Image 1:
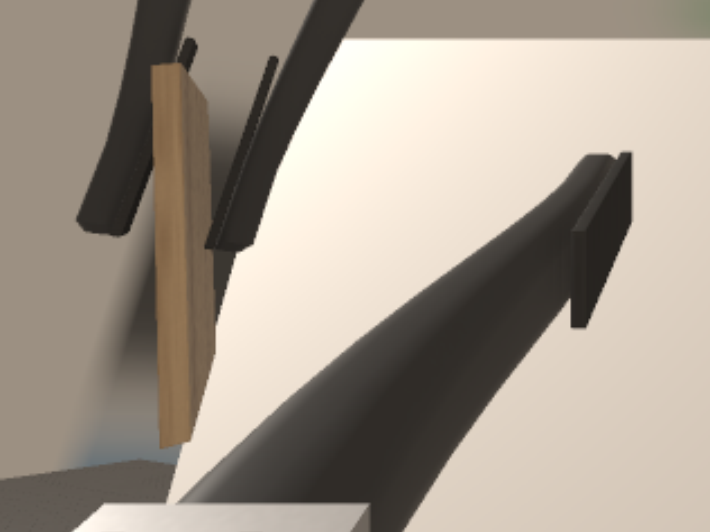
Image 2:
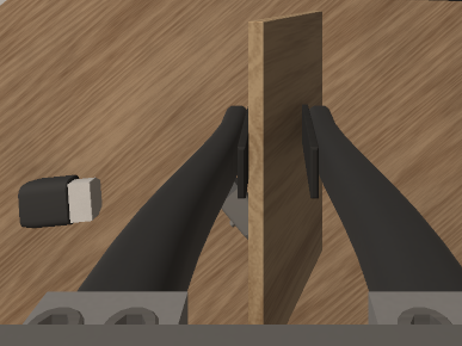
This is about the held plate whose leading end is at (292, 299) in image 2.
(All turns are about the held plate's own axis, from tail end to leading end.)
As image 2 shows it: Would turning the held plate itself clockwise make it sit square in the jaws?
No

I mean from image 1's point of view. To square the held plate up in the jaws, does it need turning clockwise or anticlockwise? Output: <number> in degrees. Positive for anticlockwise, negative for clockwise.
-19

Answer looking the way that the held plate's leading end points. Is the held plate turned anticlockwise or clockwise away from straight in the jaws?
Clockwise

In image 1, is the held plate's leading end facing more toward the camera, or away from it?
Toward

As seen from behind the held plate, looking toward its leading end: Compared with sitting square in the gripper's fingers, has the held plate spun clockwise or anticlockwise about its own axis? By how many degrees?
Clockwise, 19°
